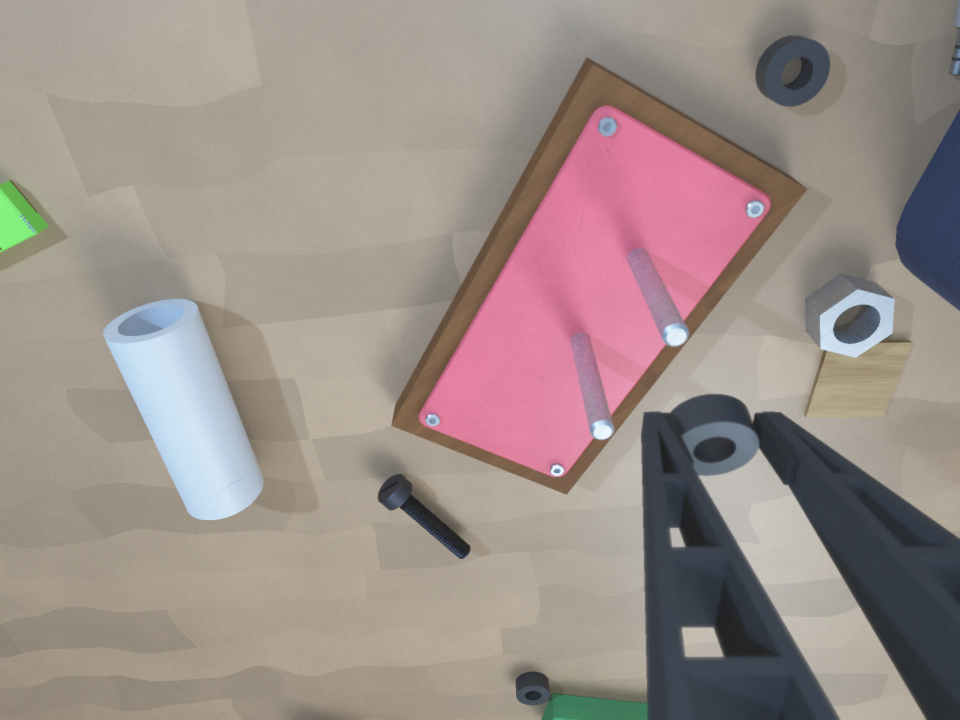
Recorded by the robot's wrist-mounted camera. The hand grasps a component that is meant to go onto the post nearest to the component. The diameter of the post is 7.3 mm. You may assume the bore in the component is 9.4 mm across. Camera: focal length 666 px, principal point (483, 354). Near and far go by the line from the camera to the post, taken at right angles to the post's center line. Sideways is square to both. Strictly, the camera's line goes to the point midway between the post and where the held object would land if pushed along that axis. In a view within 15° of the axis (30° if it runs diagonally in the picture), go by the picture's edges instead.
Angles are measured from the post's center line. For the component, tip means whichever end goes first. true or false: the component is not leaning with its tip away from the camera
true
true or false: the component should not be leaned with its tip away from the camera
false
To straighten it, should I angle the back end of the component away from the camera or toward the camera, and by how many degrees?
Toward the camera, 9 degrees
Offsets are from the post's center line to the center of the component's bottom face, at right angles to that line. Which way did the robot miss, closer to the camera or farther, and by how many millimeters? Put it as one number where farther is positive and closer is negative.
+4.2 mm
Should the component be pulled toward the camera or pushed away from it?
pulled
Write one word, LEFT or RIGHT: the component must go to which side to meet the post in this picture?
RIGHT
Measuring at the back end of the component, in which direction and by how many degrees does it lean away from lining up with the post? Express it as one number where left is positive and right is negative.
+7°
